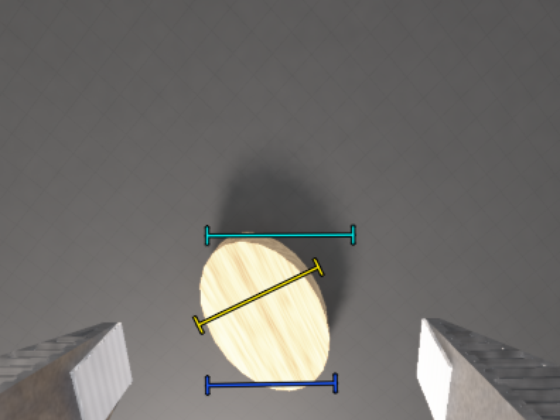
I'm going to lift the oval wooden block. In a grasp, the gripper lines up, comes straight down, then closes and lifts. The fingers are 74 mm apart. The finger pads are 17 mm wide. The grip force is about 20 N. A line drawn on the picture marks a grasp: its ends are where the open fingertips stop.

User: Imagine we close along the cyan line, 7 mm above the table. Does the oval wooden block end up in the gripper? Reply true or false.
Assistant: false
